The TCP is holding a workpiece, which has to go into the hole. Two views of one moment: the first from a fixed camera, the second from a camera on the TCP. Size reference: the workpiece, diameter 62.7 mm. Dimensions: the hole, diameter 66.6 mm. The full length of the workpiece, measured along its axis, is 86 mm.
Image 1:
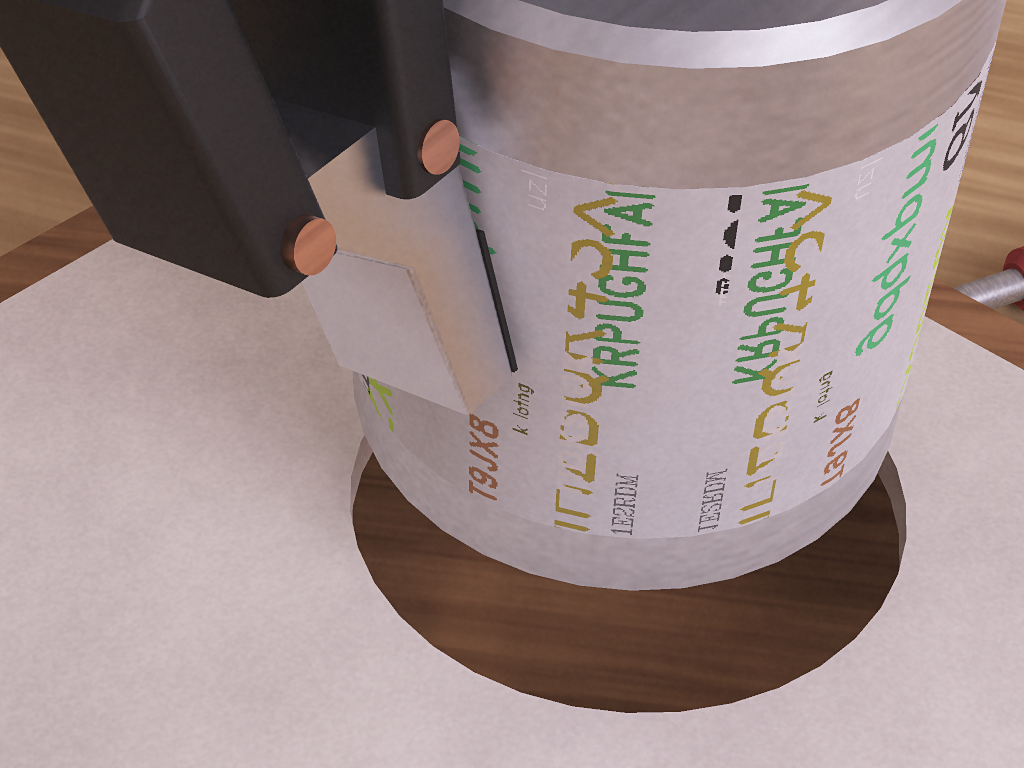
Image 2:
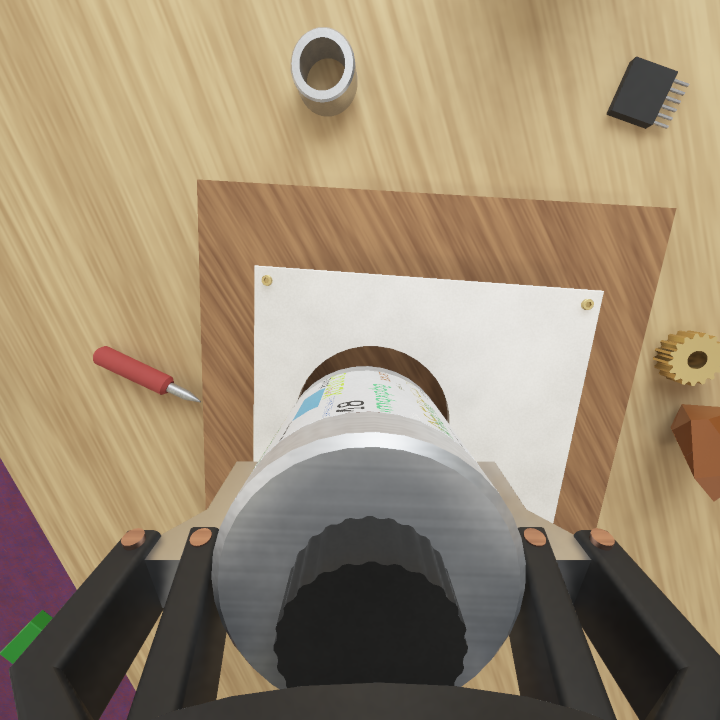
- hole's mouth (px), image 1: (627, 489)
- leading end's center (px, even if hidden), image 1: (623, 379)
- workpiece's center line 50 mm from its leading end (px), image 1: (656, 36)
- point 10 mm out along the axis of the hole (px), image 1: (632, 429)
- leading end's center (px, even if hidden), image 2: (364, 443)
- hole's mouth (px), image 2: (371, 421)
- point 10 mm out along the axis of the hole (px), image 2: (370, 431)
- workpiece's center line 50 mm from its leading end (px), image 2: (366, 518)
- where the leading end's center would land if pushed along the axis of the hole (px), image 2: (366, 428)
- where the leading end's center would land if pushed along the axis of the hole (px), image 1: (616, 467)
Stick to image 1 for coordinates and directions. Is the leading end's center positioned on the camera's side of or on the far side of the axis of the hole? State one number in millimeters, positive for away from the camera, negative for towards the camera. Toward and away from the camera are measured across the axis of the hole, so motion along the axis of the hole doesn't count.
+4
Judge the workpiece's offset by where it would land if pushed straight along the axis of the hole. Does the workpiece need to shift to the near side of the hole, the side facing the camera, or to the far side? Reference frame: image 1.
near
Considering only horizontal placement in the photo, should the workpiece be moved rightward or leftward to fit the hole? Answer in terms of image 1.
It should be moved rightward.
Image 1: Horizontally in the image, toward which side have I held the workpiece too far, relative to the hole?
The left.
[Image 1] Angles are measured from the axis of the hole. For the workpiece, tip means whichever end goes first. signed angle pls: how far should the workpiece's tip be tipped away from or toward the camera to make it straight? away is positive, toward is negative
-5°
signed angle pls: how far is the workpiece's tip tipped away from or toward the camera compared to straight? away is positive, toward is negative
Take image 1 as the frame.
+5°
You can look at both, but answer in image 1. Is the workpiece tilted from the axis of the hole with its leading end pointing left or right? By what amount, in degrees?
left, 1 degree
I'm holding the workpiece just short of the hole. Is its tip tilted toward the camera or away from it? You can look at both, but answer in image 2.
Away from the camera.
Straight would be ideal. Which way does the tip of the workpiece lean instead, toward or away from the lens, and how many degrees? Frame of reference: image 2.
Away from the lens, 4°
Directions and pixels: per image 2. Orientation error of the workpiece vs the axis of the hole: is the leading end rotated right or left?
left
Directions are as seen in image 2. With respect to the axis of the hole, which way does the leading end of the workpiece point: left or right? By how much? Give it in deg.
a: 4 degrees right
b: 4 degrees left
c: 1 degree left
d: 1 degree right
b
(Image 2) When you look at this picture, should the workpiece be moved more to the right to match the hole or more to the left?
right
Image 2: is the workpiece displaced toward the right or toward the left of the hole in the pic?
toward the left
